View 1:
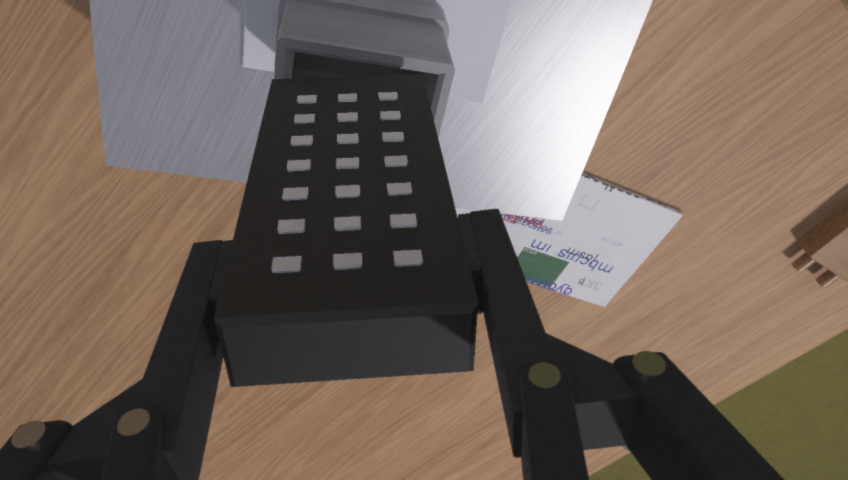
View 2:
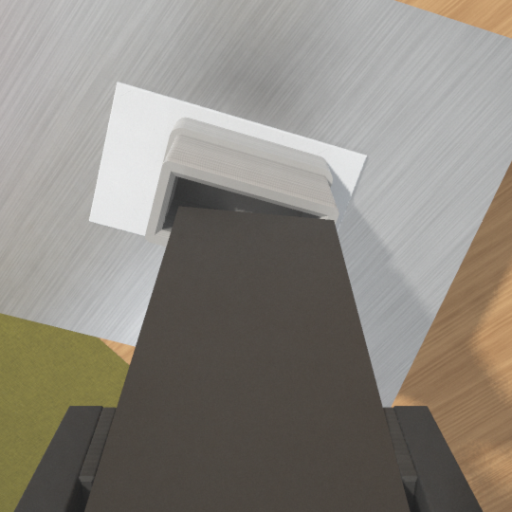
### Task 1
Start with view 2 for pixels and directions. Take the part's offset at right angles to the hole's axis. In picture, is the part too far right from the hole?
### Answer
Yes
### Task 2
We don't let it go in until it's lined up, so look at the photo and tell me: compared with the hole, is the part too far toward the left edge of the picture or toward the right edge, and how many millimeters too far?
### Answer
Toward the right edge, 4 mm
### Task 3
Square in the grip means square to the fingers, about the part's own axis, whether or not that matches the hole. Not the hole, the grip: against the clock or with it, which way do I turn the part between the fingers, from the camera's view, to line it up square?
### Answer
against
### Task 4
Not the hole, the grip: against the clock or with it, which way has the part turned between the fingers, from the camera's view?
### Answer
with
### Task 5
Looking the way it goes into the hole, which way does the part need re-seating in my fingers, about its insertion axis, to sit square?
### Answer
Counterclockwise
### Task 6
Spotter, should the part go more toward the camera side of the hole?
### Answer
Yes
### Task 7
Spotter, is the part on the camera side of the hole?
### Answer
No
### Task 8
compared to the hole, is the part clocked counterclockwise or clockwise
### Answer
counterclockwise
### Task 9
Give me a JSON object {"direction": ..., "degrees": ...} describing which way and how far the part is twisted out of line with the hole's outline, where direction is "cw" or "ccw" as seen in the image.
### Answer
{"direction": "ccw", "degrees": 11}
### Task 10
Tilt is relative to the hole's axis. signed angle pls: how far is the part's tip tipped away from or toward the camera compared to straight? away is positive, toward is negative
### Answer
-3°
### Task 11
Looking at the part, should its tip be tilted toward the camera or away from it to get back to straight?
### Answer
away
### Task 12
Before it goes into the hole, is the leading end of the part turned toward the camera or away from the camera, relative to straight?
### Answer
toward
